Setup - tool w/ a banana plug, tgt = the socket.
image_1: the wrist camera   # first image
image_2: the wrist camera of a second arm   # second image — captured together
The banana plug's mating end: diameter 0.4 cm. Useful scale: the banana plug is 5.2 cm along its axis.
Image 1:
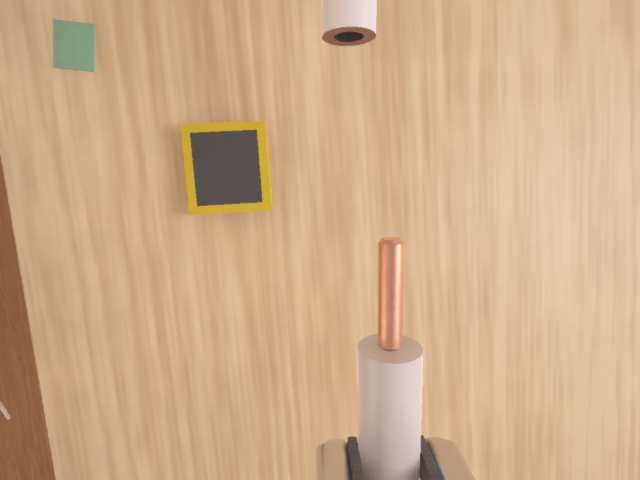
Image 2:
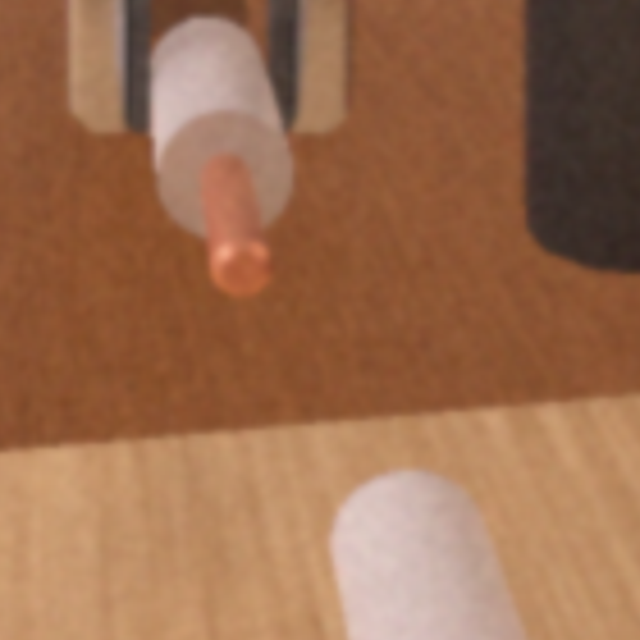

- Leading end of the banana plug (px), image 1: (391,238)
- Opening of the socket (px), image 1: (348,36)
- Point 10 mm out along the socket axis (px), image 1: (348,110)
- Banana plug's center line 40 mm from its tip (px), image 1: (388,464)
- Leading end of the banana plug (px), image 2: (242,271)
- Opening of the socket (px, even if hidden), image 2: (408,541)
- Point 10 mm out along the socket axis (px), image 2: (380,438)
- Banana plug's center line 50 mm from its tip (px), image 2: (203,56)
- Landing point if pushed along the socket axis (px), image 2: (278,513)
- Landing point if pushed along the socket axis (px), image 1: (396,32)

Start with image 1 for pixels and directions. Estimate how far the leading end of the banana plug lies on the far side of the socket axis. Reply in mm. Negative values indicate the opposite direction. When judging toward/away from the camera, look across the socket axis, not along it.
-0.4

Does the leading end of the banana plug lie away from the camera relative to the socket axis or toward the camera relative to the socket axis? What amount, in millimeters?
Toward, 0.4 mm

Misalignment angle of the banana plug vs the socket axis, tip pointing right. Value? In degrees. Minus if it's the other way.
-0.7
